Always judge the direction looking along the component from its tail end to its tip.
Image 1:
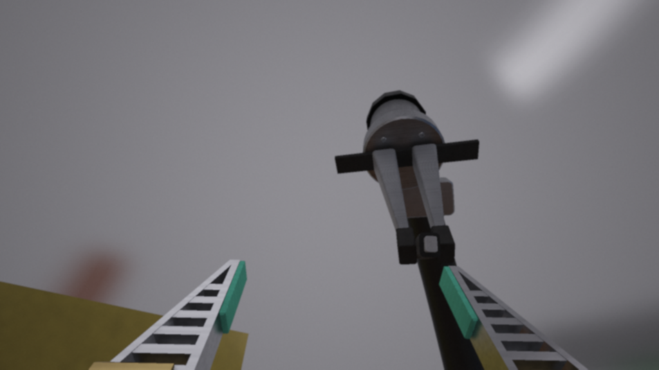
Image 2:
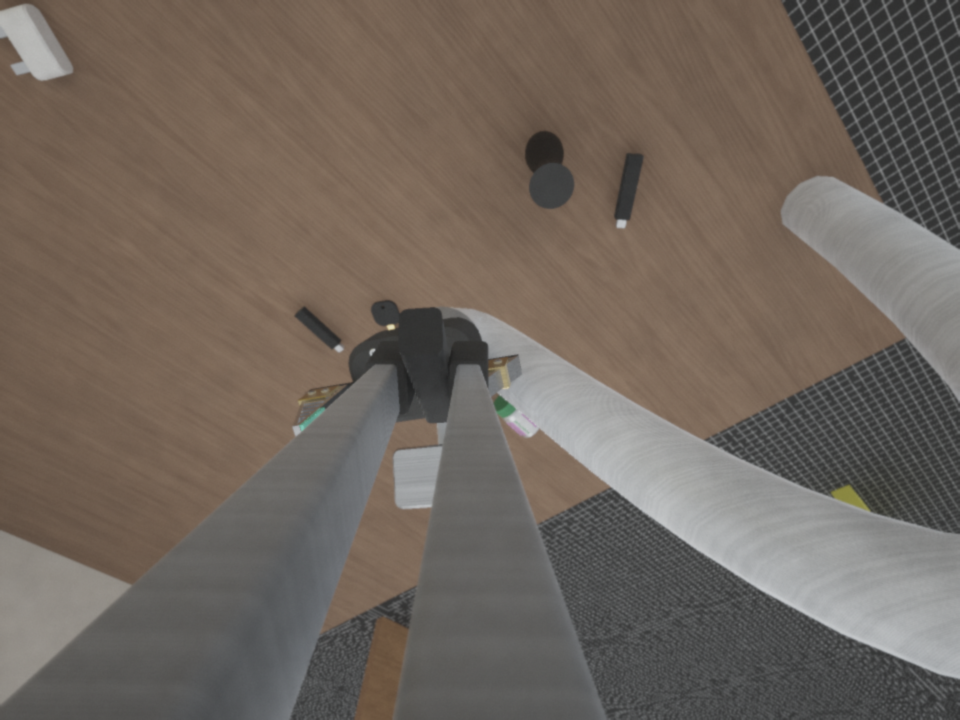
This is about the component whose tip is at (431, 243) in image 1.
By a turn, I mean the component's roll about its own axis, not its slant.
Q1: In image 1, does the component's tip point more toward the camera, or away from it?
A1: toward
